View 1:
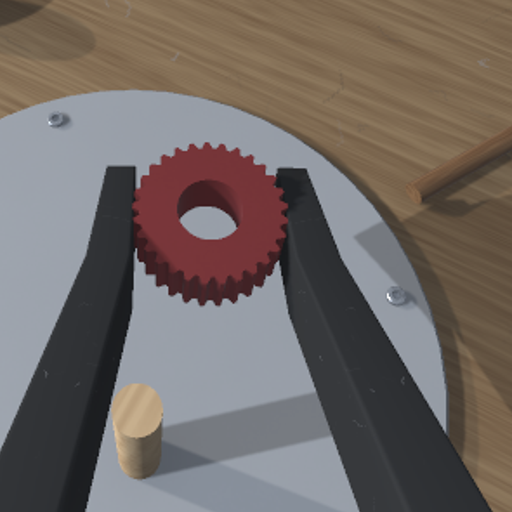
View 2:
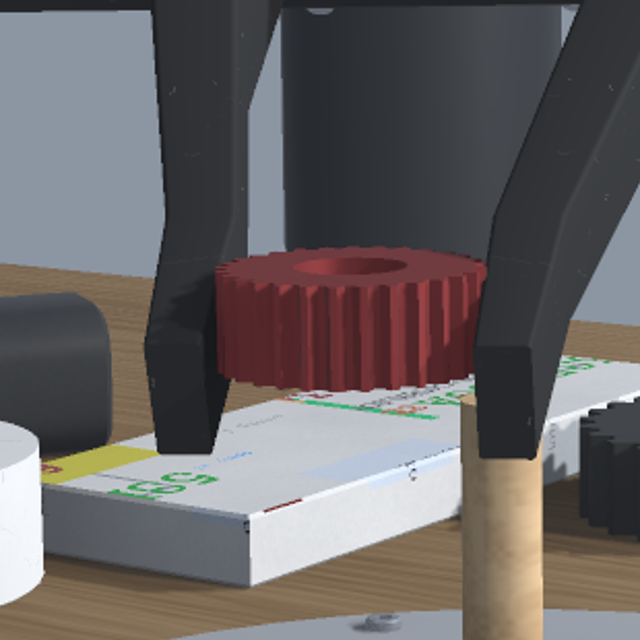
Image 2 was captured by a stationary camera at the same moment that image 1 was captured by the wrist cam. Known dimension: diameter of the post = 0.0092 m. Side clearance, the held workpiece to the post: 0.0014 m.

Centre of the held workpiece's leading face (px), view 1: (206, 234)
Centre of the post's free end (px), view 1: (137, 410)
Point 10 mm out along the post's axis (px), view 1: (136, 394)
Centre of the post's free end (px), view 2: (500, 399)
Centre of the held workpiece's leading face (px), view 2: (352, 366)
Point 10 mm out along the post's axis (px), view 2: (499, 311)
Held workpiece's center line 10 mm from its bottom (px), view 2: (350, 271)
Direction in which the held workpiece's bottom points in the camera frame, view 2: [0.03, 0.98, 0.18]
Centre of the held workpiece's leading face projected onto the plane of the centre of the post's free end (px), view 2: (353, 452)
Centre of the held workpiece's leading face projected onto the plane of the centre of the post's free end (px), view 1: (204, 254)
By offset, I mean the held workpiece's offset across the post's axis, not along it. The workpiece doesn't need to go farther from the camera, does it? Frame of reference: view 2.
Yes, it does.
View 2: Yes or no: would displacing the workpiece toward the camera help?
No
